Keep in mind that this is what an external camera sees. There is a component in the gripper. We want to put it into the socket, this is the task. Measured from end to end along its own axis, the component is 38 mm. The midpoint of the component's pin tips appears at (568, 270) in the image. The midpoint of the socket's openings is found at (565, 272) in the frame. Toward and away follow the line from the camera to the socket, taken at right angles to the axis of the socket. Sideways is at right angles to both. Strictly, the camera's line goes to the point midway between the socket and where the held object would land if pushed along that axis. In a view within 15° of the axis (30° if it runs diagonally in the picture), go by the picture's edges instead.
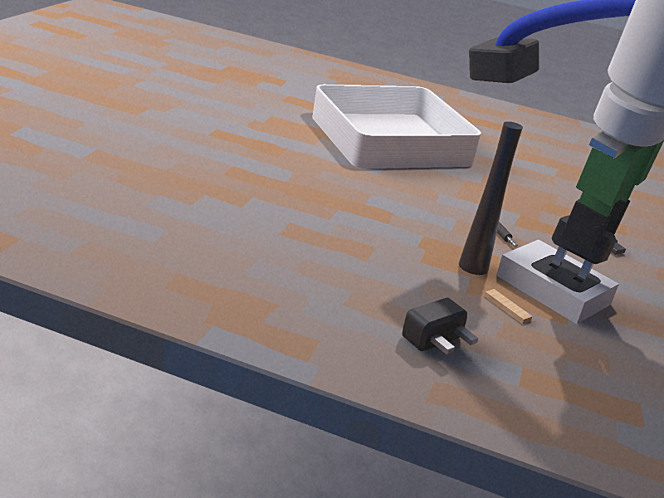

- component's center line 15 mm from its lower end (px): (577, 253)
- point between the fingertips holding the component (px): (588, 234)
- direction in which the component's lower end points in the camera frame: [-0.30, 0.88, 0.36]
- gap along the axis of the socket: 3.0 mm
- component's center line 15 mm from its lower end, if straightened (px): (574, 254)
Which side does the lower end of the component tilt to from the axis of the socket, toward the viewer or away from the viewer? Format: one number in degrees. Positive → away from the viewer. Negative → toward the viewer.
-10.7
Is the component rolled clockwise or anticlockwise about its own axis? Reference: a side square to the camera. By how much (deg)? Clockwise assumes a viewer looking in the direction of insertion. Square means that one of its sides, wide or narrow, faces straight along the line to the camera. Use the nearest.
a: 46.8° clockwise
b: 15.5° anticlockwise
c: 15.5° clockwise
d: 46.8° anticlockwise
c
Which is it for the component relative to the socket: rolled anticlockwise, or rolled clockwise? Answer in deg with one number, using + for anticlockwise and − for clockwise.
6.6
